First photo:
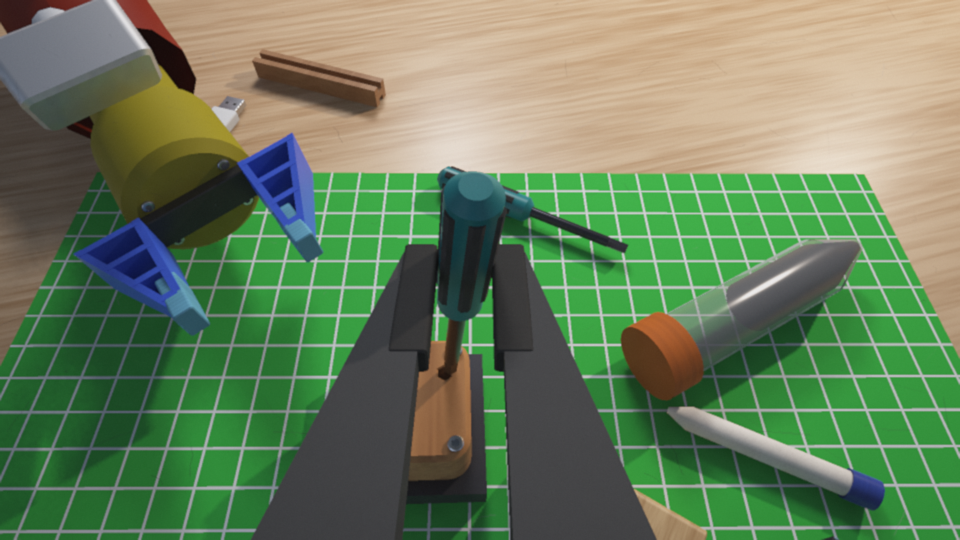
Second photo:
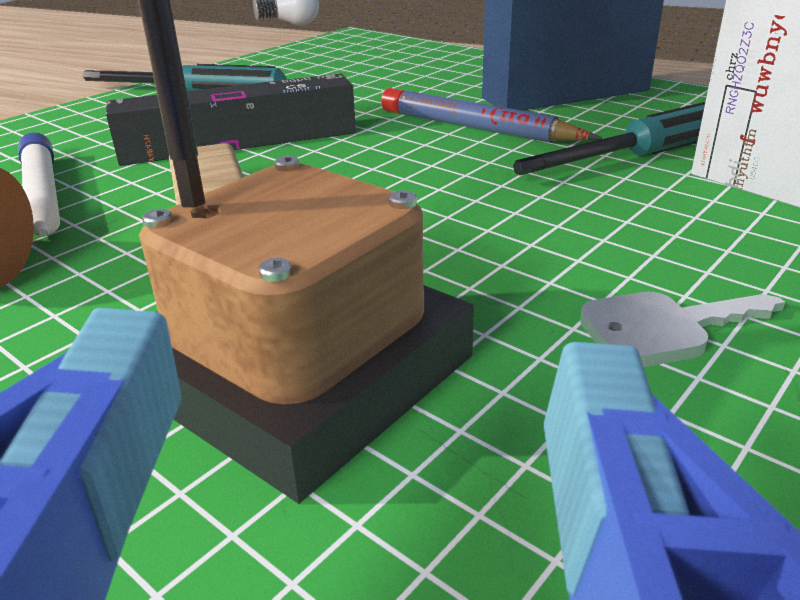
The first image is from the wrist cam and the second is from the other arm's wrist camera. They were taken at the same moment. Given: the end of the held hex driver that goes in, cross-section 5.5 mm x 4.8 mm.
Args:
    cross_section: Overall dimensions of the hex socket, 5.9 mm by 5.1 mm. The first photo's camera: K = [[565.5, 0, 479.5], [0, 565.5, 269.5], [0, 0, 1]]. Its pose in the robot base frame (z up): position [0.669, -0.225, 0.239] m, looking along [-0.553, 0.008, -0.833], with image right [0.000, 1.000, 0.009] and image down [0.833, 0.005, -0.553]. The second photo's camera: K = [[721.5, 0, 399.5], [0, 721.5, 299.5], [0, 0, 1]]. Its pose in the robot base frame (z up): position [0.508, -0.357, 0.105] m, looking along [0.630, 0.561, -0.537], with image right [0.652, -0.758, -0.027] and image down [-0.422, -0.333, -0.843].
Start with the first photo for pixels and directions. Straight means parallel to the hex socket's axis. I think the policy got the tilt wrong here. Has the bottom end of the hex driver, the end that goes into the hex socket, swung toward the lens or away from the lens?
away
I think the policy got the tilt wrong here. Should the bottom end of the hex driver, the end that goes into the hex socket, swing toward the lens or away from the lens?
toward
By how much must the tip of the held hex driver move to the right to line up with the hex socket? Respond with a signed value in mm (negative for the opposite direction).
-2.3
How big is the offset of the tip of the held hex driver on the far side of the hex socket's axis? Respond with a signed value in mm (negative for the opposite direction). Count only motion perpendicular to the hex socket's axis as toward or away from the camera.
1.0
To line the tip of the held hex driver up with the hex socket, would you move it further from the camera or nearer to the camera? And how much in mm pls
1.0 mm nearer
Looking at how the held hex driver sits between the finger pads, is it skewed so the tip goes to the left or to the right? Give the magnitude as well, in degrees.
5 degrees left
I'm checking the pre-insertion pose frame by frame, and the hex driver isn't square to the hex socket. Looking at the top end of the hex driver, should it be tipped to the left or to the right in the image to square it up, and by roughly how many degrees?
To the left, about 4°
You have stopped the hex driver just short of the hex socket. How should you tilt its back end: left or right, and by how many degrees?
Left, 4°
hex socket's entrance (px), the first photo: (444,372)
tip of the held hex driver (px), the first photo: (450,368)
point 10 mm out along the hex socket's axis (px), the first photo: (443,361)
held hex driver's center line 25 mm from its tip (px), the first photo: (453,342)
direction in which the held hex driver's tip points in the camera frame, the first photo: [-0.09, 0.50, 0.86]
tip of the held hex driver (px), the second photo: (193,204)
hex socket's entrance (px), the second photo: (206,211)
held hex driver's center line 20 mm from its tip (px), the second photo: (174,105)
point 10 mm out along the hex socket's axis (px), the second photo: (197,165)
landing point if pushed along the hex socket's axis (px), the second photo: (194,210)
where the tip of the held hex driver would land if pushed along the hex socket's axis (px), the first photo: (450,369)
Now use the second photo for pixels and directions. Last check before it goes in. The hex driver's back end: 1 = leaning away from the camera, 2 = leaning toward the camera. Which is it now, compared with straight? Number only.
1
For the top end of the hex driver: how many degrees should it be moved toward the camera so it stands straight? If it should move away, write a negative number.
+6°
